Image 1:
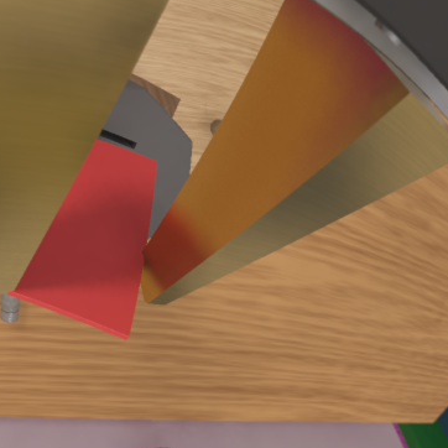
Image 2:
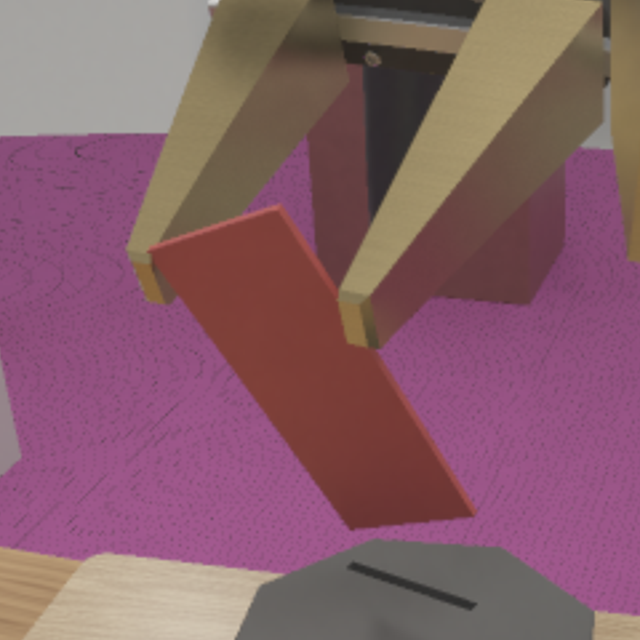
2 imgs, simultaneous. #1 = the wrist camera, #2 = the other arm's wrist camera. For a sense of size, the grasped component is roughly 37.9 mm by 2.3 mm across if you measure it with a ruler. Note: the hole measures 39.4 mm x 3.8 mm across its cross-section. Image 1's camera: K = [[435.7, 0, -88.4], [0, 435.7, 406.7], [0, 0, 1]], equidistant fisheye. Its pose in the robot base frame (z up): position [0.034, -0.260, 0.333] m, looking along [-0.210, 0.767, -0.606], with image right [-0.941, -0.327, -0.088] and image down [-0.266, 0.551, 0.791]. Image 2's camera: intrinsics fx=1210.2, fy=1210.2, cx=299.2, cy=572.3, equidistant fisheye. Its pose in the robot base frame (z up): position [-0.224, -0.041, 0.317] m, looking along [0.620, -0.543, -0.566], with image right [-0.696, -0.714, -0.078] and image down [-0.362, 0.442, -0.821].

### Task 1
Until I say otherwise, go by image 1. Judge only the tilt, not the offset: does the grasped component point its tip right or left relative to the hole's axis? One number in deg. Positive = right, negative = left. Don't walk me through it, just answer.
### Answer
20

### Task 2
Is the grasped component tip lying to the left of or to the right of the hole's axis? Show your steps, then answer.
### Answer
Tip at (114, 147), hole at (99, 131)
Gap along the axis ≈ 20.9 mm
Pushed straight in, it lands at (101, 133)
Its miss has a component of 2.6 px right
Scale that way ≈ 2.04 px/mm
Offset = 2.6 / 2.04 = 1.3 mm
Answer: Right

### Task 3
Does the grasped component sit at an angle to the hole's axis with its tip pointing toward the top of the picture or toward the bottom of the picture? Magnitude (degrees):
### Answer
17 degrees up

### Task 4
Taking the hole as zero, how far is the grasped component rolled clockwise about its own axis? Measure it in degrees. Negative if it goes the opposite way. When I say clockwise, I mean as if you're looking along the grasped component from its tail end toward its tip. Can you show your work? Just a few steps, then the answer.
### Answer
Across its tip, its midline runs from (72, 133) to (156, 163)
Matched to the hole, that would run from (74, 127) to (153, 168)
So it's rolled about 10° counterclockwise
Answer: -10

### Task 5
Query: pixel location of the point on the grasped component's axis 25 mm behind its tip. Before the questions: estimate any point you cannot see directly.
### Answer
(107, 178)

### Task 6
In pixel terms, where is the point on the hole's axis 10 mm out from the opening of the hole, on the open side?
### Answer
(105, 138)

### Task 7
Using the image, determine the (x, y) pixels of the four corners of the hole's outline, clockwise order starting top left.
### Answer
(61, 114), (137, 142), (134, 149), (58, 121)

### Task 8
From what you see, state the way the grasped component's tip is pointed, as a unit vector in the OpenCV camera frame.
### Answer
[0.42, -0.86, 0.29]

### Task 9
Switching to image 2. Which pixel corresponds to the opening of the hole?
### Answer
(410, 585)

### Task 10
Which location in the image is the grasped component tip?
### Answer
(411, 521)

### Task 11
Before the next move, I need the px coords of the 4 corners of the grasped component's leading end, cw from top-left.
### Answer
(352, 524), (477, 510), (474, 517), (350, 531)

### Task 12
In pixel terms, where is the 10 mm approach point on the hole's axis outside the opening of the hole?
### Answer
(409, 554)

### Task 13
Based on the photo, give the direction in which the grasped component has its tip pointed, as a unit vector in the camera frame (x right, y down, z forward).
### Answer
[0.50, 0.64, 0.58]

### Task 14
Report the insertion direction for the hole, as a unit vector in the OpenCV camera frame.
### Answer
[0.08, 0.82, 0.57]

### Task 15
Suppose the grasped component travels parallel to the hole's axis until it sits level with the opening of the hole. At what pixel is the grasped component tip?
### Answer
(413, 587)
